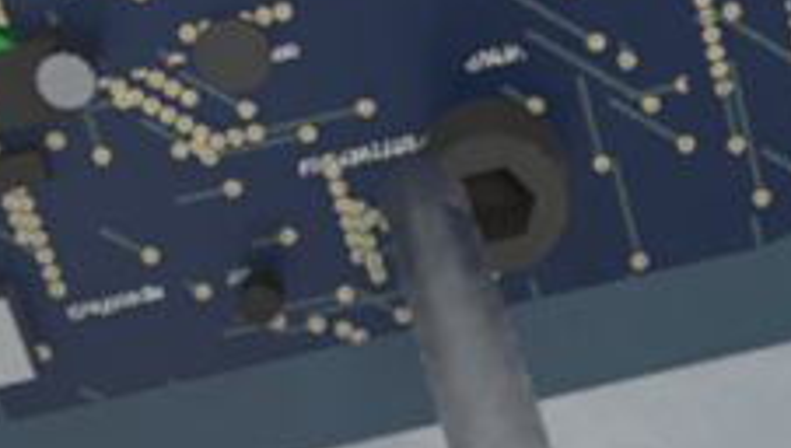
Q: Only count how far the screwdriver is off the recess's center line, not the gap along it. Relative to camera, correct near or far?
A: Far

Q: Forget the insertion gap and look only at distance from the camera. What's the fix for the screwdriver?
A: Move it away from the camera.

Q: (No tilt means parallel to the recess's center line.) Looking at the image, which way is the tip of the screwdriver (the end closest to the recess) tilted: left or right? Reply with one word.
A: left

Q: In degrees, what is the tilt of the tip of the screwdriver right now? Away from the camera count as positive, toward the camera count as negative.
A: -7°

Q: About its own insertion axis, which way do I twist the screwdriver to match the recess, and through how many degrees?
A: Counterclockwise, through 12 degrees.

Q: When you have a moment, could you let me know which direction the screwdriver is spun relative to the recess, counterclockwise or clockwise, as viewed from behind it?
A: Clockwise

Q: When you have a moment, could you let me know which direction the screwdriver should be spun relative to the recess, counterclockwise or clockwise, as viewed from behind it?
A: Counterclockwise

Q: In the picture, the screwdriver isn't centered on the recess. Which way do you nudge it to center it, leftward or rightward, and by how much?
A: Rightward, 6.7 mm

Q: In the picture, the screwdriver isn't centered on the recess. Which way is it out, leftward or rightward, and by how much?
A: Leftward, 6.7 mm

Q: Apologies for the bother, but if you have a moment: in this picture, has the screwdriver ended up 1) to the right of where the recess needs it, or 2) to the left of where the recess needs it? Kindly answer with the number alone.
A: 2
